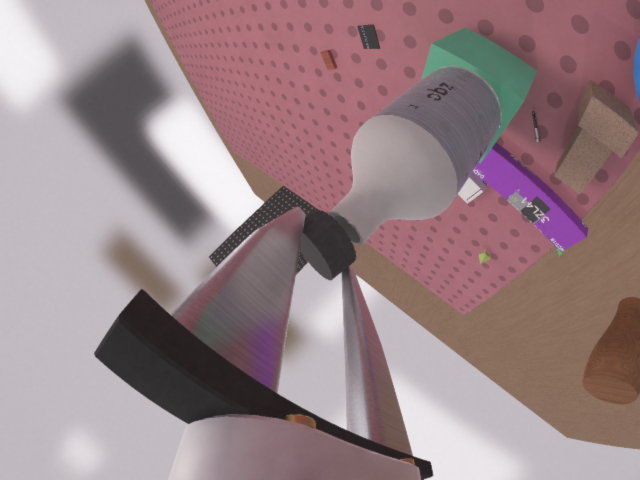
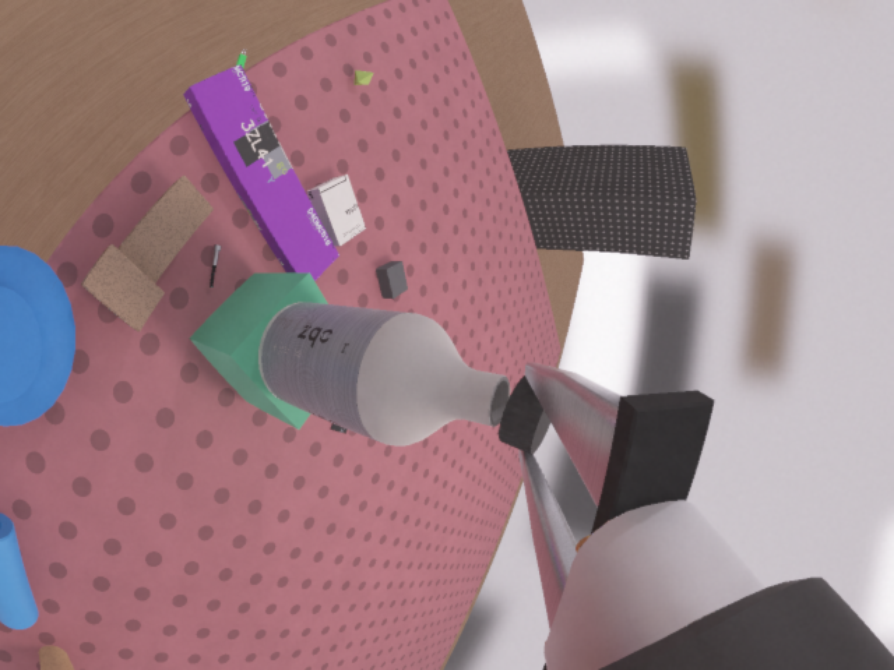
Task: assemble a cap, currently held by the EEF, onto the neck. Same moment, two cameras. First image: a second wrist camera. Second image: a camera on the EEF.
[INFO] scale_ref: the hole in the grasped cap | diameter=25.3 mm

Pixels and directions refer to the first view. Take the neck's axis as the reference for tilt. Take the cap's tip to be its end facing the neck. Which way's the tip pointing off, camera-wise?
Away from the camera.

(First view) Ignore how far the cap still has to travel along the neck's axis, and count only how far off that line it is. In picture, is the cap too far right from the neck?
No

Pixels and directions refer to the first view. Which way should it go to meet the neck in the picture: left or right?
Right

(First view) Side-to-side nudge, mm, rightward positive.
1.3 mm

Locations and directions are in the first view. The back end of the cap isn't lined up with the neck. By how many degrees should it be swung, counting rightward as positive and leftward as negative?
+8°

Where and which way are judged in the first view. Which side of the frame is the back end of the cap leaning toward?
Left

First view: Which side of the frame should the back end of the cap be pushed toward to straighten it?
Right
